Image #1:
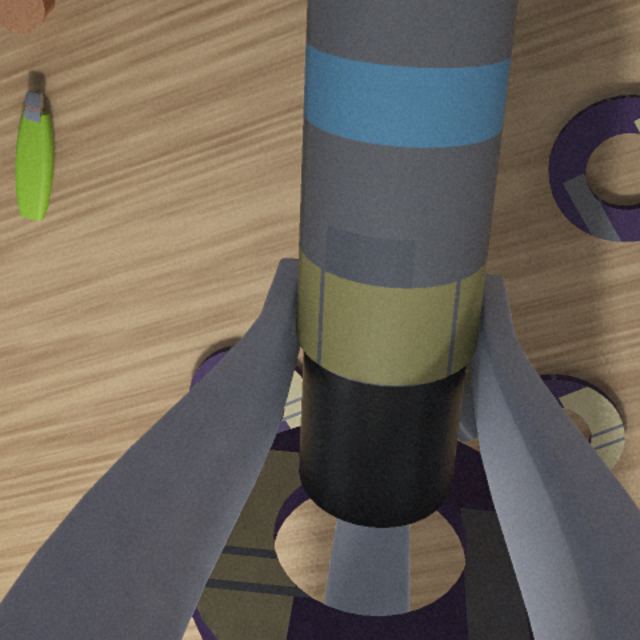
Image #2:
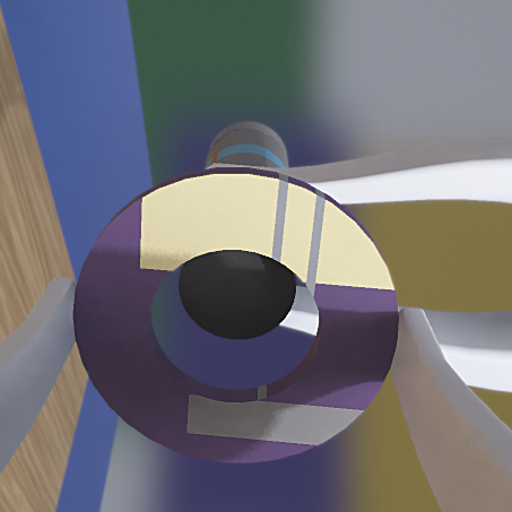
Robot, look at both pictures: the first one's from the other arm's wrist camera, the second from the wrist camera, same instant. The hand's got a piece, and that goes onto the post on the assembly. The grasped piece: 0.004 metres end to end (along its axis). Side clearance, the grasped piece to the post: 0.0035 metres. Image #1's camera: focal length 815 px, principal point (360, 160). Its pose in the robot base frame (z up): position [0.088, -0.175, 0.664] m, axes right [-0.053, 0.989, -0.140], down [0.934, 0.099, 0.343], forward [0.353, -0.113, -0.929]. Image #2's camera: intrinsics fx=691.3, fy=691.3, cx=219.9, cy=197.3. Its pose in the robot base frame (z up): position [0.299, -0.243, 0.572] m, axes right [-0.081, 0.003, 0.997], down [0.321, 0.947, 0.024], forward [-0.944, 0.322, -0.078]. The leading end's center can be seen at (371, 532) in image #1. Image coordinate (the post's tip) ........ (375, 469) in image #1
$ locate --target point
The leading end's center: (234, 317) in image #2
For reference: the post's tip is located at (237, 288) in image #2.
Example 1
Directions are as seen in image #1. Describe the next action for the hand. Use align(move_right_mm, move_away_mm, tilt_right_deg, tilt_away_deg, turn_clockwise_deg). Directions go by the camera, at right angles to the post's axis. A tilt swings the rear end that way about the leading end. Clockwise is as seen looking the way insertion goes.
align(0.0, 0.0, 0, 0, 0)
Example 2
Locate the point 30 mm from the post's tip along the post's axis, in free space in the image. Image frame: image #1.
(364, 618)
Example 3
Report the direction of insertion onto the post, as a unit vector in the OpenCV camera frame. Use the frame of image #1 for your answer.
[0.06, -0.94, -0.33]
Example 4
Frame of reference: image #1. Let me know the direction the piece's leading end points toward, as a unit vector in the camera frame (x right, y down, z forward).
[0.06, -0.94, -0.33]
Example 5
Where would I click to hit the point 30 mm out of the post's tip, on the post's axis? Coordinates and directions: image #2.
(230, 372)
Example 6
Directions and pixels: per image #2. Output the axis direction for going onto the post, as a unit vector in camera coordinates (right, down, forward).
[0.06, -0.32, 0.95]
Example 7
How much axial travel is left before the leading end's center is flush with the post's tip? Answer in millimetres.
12.1 mm
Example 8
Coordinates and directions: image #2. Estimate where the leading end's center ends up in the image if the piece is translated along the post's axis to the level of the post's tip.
(237, 288)
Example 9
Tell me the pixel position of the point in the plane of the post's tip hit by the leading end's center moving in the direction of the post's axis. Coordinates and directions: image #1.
(375, 469)
